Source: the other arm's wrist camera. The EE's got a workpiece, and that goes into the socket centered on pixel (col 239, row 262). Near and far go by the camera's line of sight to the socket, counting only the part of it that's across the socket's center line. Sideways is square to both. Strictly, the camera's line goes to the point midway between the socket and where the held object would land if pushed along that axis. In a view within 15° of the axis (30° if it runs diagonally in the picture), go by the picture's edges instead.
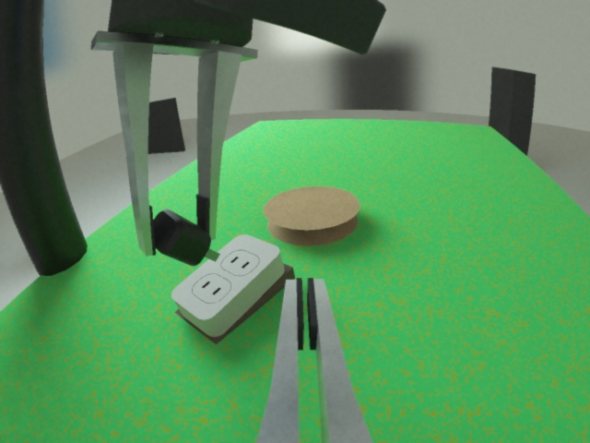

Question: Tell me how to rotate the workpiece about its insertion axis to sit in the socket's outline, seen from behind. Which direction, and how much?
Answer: Counterclockwise, 8 degrees

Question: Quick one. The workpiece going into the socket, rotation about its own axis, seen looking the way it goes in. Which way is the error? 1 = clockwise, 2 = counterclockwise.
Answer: 1

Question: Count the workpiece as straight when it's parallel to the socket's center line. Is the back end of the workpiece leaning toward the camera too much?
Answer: Yes

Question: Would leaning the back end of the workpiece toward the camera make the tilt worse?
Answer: Yes

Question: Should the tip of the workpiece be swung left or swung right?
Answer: It should be swung left.

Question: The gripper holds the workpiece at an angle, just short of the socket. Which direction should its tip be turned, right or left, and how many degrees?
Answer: Left, 28 degrees

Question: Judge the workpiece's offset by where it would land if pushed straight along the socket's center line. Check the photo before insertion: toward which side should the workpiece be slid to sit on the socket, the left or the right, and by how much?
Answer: The right, 16.3 mm

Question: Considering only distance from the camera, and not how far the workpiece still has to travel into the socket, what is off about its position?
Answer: It is too close to the camera

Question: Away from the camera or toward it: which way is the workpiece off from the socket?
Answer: toward
